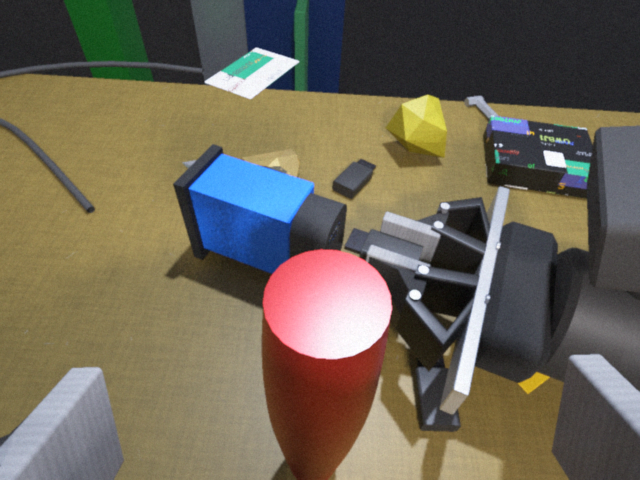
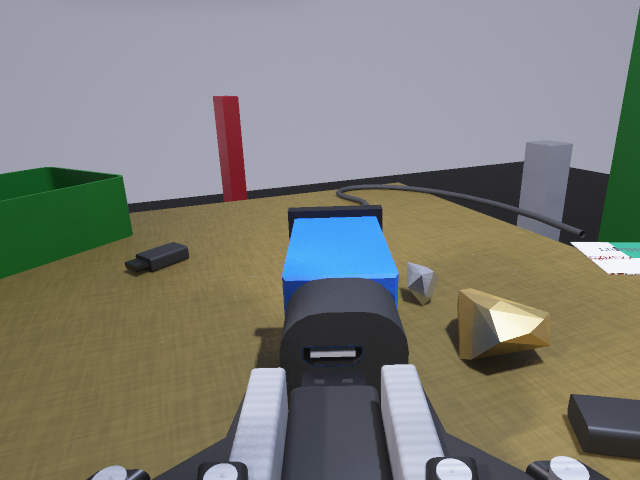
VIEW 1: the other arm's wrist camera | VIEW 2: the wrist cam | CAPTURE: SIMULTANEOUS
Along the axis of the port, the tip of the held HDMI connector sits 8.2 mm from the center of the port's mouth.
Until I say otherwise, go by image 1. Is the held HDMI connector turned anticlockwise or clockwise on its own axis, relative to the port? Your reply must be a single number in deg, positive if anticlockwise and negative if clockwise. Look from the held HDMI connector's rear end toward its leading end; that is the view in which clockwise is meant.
0

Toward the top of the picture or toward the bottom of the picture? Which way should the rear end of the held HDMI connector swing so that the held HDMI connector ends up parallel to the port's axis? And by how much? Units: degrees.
0°

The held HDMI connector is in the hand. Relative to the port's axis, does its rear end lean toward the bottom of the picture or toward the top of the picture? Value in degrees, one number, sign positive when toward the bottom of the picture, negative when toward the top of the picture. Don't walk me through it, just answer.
0
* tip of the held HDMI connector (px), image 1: (348, 239)
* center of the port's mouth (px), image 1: (334, 234)
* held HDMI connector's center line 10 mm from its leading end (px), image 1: (366, 245)
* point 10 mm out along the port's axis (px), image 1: (351, 240)
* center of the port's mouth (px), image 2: (332, 356)
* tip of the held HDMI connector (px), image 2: (333, 377)
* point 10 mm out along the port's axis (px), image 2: (333, 381)
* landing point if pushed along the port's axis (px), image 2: (332, 357)
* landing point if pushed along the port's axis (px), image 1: (334, 234)
